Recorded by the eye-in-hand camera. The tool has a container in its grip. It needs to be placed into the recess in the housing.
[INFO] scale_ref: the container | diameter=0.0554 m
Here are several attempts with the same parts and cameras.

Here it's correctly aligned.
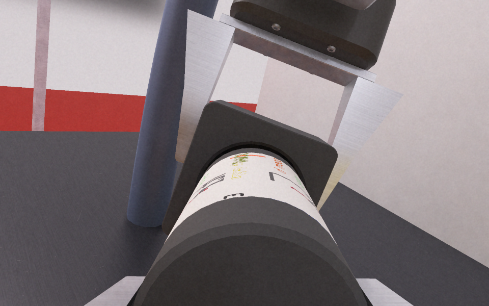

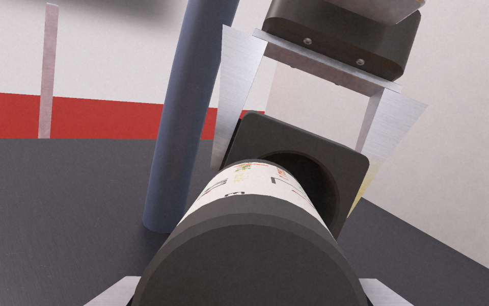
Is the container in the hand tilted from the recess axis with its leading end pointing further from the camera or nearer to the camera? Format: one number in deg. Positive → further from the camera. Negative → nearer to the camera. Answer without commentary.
+3
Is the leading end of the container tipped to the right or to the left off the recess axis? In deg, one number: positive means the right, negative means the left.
0
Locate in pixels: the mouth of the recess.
(285, 203)
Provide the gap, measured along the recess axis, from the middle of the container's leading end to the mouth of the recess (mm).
13.7

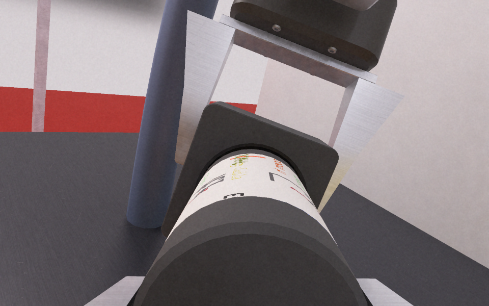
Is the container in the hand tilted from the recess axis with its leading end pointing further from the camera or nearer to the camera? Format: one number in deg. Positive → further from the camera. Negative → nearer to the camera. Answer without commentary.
0
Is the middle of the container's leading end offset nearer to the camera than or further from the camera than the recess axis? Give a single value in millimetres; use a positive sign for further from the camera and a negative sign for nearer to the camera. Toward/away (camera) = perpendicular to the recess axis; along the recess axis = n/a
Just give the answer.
-0.1
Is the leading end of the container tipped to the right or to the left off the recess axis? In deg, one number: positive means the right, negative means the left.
0
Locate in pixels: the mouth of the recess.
(250, 199)
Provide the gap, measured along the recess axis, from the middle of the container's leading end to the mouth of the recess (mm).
3.0

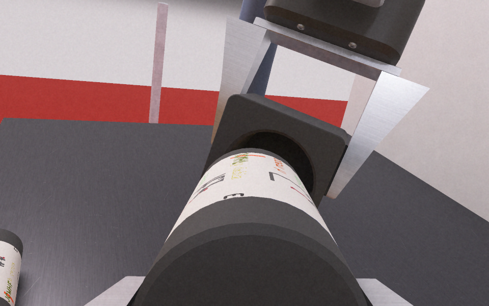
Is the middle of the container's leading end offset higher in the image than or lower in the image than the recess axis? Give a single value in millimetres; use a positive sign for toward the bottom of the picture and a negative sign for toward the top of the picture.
+3.3
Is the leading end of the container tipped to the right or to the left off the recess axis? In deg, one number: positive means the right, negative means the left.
-16
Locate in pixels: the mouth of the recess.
(265, 178)
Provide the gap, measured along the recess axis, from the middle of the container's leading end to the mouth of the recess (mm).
34.1

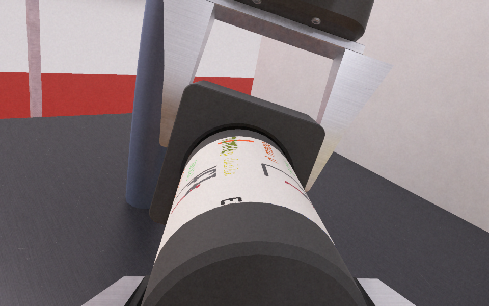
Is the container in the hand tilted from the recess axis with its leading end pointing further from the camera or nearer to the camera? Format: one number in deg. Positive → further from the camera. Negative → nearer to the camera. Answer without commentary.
-3
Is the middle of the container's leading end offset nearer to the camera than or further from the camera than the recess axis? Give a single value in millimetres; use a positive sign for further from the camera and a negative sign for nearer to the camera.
-0.4
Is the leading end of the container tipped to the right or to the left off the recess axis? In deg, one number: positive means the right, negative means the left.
-4
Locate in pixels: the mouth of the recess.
(237, 180)
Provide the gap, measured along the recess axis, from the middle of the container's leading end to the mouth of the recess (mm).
2.4

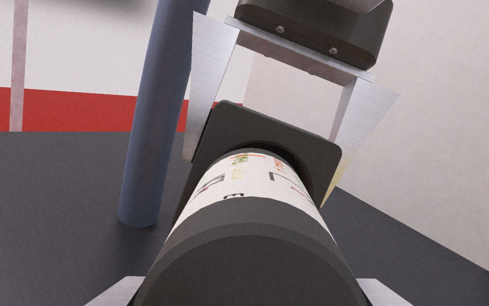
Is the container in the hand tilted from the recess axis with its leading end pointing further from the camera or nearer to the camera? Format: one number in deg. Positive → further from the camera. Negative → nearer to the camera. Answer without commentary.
+1
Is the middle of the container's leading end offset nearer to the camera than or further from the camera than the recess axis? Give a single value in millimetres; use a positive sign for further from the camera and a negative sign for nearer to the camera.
-1.2
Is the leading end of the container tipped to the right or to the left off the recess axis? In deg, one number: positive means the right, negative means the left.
+3
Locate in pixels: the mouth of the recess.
(258, 194)
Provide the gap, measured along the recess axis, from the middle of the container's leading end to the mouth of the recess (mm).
10.9
